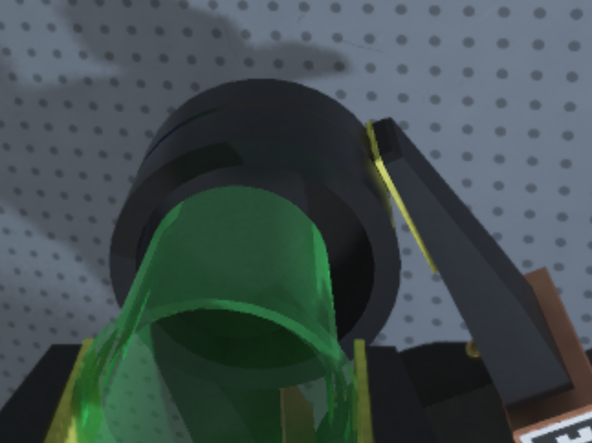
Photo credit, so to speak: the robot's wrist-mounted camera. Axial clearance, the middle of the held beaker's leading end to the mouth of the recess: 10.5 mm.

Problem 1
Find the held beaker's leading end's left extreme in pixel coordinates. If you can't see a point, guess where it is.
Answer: [149, 254]
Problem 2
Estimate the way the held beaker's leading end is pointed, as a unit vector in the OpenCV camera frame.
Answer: [0.01, -0.33, 0.95]
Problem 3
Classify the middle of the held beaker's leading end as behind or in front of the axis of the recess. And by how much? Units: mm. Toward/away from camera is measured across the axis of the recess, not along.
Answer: in front, 8.0 mm
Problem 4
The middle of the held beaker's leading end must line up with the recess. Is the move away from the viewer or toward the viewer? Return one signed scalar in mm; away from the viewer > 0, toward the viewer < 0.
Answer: 8.0
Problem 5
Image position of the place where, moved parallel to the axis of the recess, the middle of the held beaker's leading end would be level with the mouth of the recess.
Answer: [245, 220]
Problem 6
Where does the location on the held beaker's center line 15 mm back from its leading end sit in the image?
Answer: [226, 347]
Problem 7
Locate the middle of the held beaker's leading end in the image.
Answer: [238, 265]
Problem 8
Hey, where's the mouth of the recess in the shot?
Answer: [254, 271]
